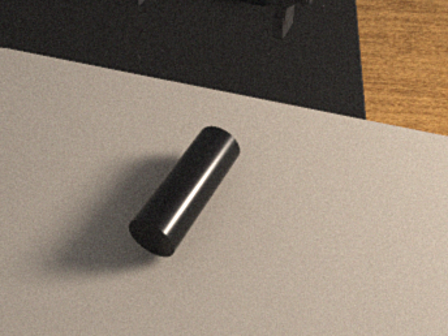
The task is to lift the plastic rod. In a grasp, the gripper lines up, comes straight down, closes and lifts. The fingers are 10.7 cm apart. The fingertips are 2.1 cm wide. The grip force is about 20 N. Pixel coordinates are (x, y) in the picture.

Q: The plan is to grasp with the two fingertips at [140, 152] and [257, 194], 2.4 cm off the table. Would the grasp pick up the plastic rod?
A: Yes.
